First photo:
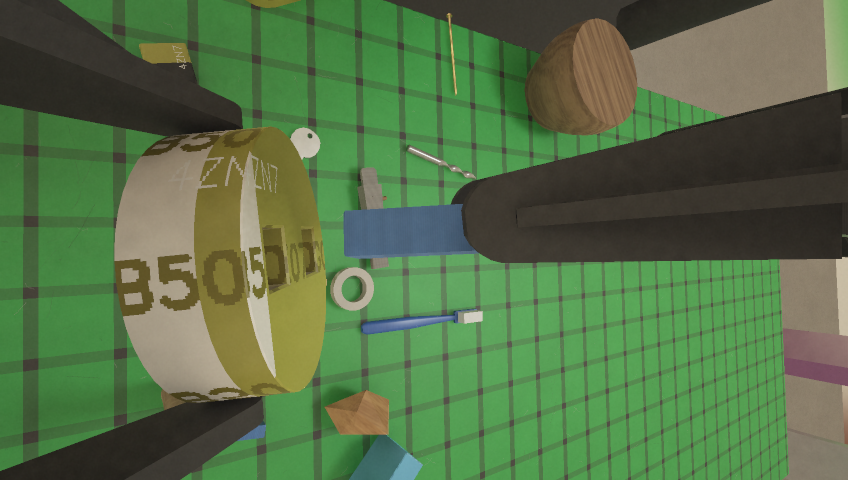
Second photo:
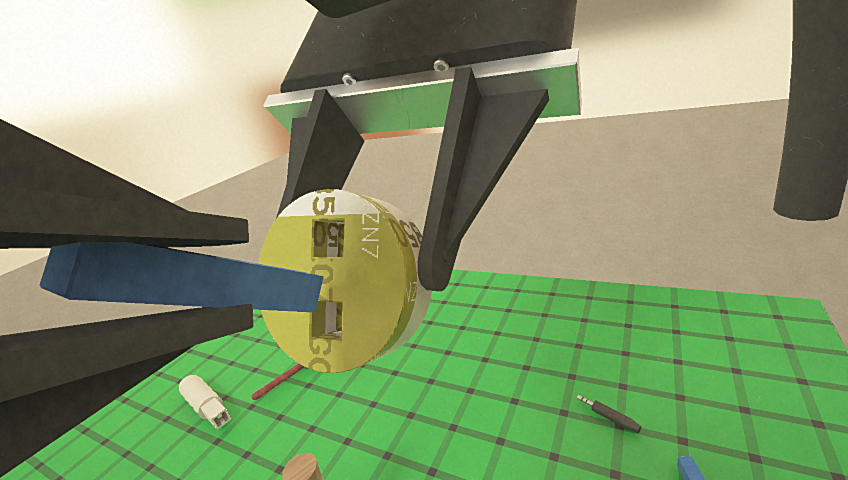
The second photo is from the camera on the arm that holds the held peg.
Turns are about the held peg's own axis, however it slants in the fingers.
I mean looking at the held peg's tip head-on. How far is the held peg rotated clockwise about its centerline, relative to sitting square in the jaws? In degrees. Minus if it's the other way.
-12
